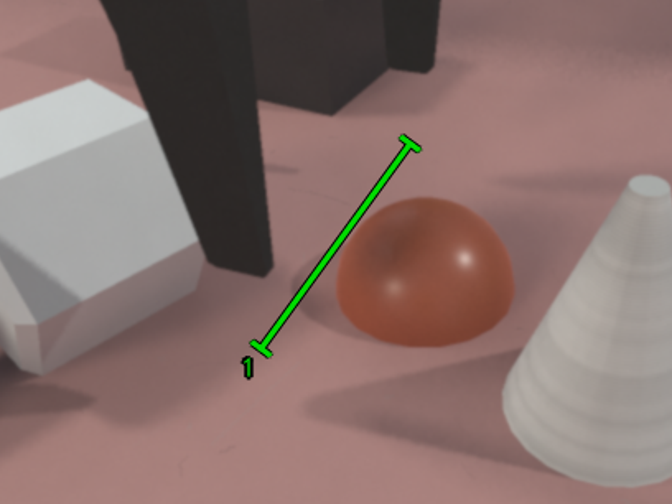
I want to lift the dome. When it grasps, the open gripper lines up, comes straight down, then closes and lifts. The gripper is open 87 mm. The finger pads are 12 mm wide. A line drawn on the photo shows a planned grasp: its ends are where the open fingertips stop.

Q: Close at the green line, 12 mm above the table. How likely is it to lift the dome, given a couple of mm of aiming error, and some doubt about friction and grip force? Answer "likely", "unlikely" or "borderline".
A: unlikely
